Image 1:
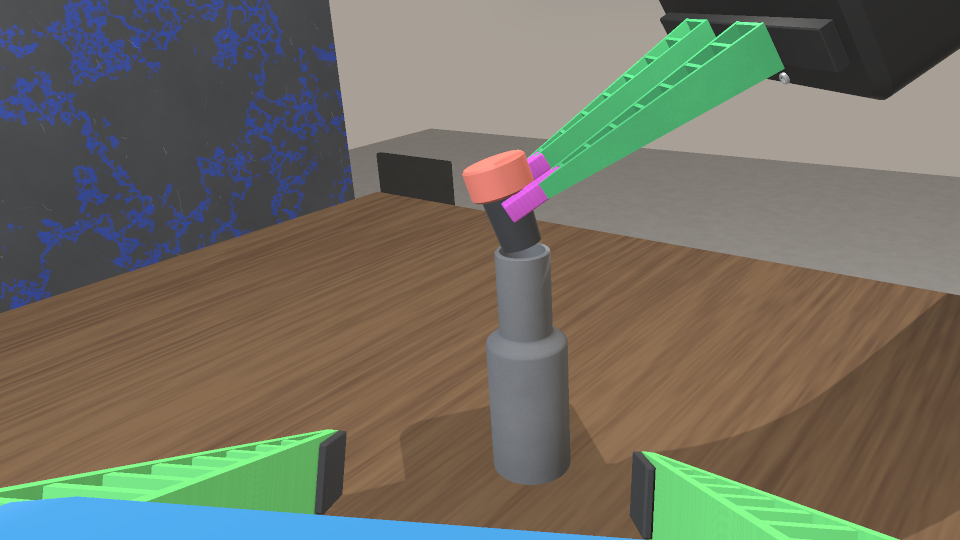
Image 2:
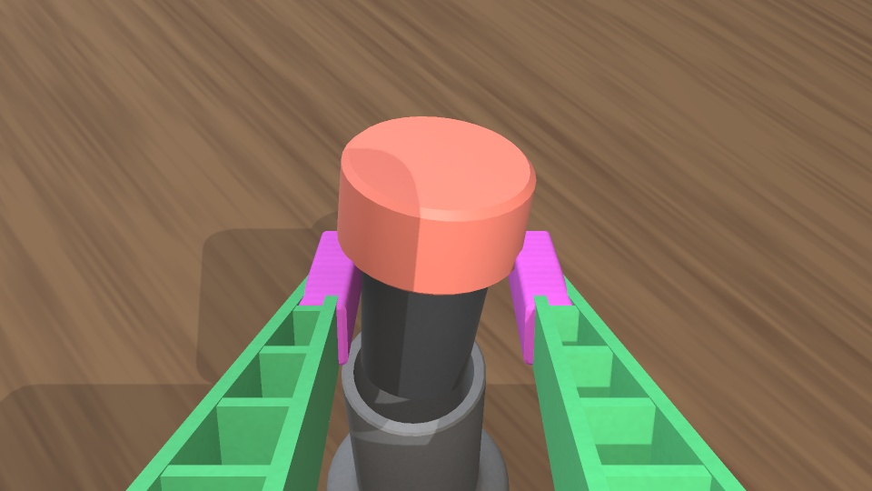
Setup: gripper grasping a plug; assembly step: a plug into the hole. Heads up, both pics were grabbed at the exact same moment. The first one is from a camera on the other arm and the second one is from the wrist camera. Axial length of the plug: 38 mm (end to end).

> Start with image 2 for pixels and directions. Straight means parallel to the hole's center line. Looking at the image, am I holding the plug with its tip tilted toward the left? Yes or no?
Yes

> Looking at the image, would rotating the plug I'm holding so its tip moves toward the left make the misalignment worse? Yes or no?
Yes

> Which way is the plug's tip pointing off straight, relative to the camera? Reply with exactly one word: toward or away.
toward

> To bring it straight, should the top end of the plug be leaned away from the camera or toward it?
Lean it 15 degrees toward the camera.

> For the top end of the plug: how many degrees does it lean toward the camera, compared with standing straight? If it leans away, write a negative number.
-15°
